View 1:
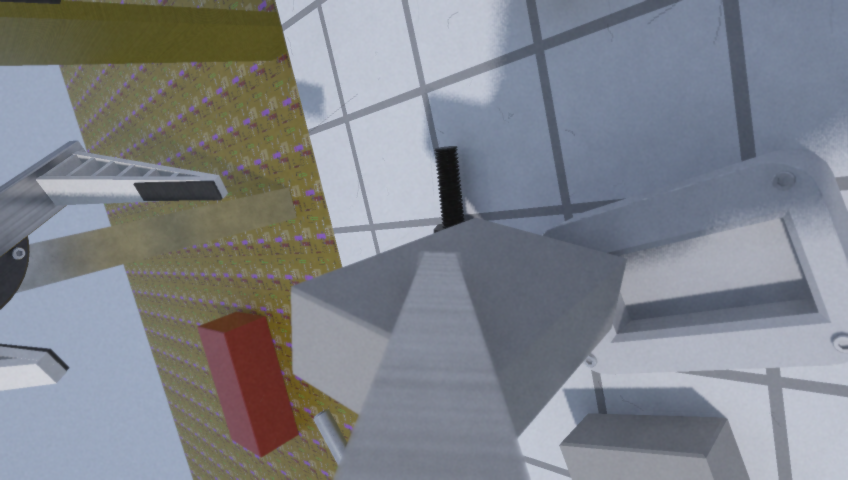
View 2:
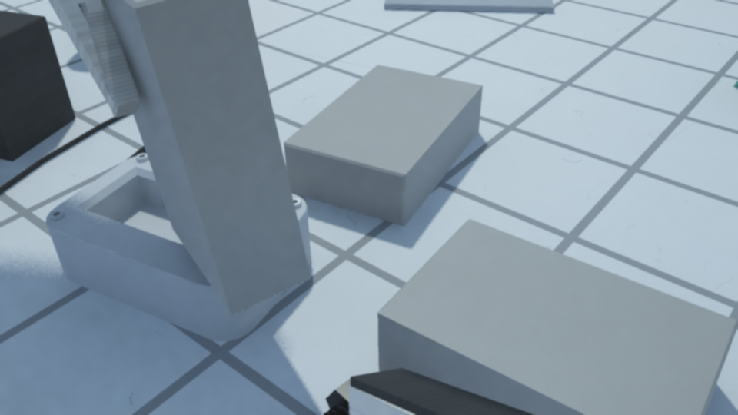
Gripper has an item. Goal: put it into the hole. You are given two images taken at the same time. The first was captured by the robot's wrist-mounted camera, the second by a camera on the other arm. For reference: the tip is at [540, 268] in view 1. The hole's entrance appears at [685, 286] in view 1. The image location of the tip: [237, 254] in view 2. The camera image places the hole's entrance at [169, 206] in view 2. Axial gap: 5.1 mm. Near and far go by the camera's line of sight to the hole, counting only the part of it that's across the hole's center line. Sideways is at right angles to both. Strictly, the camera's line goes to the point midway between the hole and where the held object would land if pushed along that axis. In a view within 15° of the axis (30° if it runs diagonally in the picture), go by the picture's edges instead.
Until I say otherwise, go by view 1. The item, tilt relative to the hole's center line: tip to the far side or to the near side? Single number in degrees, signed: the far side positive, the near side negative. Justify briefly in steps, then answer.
If it were straight, the item would be seen about 37° from end-on
It's seen about 30° from end-on
Its tail end leans 37 - 30 = 7° to the near side, so its tip points to the far side
So: 7

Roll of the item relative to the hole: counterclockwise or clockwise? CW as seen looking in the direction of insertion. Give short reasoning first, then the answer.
Across its tip, its midline runs from [475, 248] to [617, 292]
Matched to the hole, that would run from [480, 284] to [613, 249]
So it's rolled about 31° clockwise
So: Clockwise

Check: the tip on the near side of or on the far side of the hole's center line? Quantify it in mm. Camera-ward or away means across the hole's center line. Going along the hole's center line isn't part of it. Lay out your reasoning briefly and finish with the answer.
View 1: tip at [540, 268], hole at [685, 286]
View 2: tip at [237, 254], hole at [169, 206]
Let g be the gap along the axis, d the offset away from view 1's camera, and s the offset downward in view 1
s ≈ -28.0 mm
In view 1 it looks 24.3 mm out along the axis: 0.45 g + 0.88 d + 0.18 s = 24.3
In view 2 it looks -17.4 mm out along the axis: 0.83 g - 0.25 d + 0.5 s = -17.4
Solving: g = 5.2 mm, d = 30.7 mm
So: Far side, 30.7 mm
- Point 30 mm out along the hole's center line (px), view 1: [642, 328]
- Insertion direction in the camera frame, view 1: [0.69, -0.26, 0.68]
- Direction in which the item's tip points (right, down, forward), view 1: [0.60, -0.23, 0.76]
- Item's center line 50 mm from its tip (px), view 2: [190, 93]
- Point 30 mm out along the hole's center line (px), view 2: [151, 126]
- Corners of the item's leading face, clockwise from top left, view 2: [176, 231], [239, 206], [307, 280], [234, 314]
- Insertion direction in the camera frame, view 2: [0.02, 0.82, 0.58]
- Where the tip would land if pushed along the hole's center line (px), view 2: [239, 267]
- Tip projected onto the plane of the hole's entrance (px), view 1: [548, 264]
